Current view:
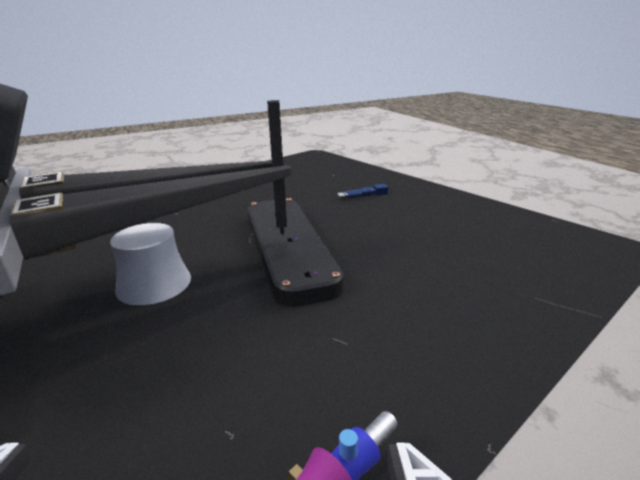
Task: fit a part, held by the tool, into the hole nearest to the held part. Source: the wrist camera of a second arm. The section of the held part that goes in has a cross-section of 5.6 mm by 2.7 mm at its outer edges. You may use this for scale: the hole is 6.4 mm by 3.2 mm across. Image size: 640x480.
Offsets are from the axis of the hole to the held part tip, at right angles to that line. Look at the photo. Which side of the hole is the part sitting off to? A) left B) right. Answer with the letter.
A
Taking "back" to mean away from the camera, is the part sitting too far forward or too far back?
too far forward
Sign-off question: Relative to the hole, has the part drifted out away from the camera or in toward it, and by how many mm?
In toward the camera, 4 mm
